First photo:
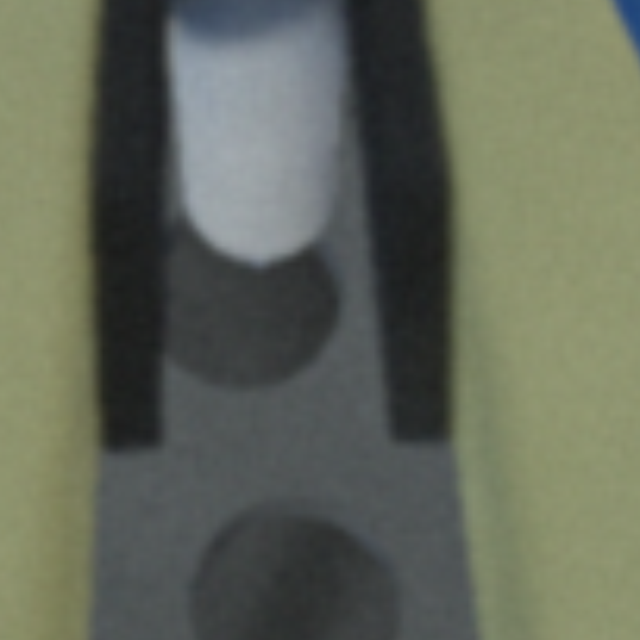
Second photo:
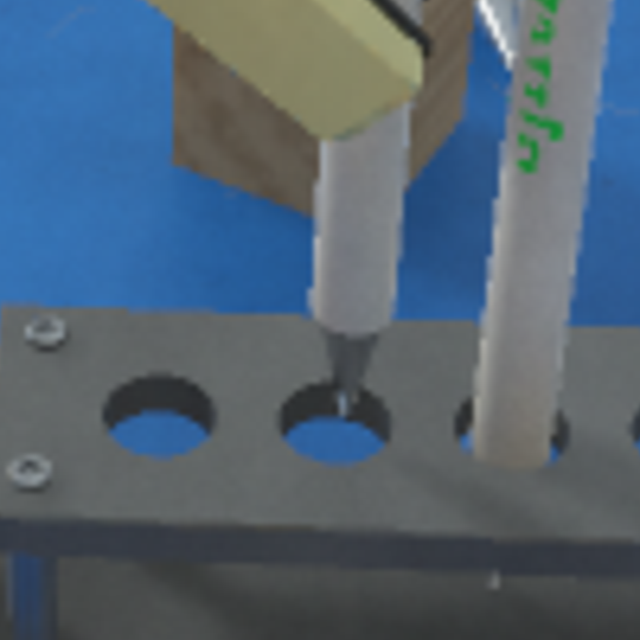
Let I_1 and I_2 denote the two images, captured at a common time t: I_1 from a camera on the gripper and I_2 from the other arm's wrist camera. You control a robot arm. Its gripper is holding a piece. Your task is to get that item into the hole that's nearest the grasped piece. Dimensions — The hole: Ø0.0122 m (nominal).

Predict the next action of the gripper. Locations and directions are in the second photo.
It's lined up and straight, so guide it straight in.
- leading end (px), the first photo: [259, 261]
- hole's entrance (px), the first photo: [242, 289]
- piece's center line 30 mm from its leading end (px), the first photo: [258, 98]
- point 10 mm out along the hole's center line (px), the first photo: [241, 242]
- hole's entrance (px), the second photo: [335, 422]
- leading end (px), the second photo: [344, 413]
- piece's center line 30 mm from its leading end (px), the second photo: [360, 193]
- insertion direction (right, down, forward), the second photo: [0.00, 0.81, 0.58]
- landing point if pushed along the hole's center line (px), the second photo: [343, 430]
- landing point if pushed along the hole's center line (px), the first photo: [260, 272]
